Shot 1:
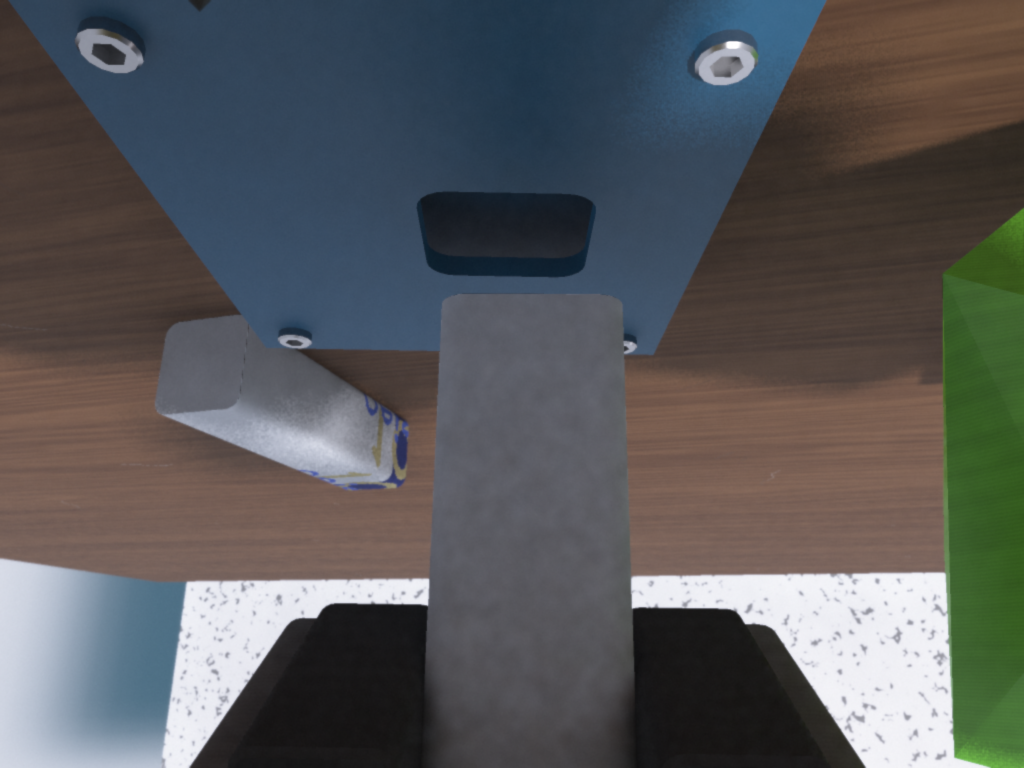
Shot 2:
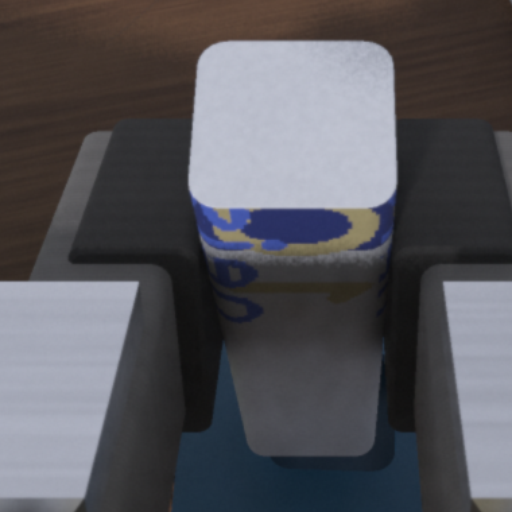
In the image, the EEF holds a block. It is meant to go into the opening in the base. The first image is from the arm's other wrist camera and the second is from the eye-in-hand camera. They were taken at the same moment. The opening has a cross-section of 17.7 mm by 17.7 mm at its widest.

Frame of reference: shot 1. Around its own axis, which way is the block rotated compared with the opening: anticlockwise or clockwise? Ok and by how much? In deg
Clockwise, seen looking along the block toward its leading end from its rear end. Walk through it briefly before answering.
Across its leading end, its midline runs from [447, 329] to [616, 330]
Matched to the opening, that would run from [447, 328] to [615, 331]
So it's rolled about 2° anticlockwise
Answer: 2° anticlockwise
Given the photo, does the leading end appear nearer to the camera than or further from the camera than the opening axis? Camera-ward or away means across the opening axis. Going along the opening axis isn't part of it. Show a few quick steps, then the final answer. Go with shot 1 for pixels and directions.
Shot 1: leading end at [531, 329], opening at [506, 238]
Shot 2: leading end at [311, 395], opening at [332, 408]
Let g be the gap along the axis, d the offset away from shot 1's camera, and s the offset to the right in shot 1
s ≈ 2.7 mm
In shot 1 it looks 8.7 mm out along the axis: 0.87 g + 0.49 d - 0.01 s = 8.7
In shot 2 it looks 1.8 mm out along the axis: 0.34 g + 0.94 d + 0.03 s = 1.8
Solving: g = 11.3 mm, d = -2.3 mm
Answer: Nearer
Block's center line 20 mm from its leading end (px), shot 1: [530, 534]
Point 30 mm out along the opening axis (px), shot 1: [500, 523]
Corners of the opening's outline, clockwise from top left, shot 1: [413, 190], [599, 194], [582, 277], [429, 275]
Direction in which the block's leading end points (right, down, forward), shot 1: [0.01, -0.95, 0.33]
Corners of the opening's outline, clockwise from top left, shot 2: [274, 349], [396, 352], [395, 472], [266, 468]
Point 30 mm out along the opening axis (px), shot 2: [331, 320]
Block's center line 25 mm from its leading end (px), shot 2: [306, 315]
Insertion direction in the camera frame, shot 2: [0.00, 0.48, 0.87]
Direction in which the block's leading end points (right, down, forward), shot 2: [0.00, 0.48, 0.87]
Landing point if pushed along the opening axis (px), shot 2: [313, 423]
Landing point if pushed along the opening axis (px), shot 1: [532, 228]
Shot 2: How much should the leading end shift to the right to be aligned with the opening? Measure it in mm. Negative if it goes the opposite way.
2.9
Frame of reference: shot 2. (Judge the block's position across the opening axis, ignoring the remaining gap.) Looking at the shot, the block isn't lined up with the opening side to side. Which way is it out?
Left
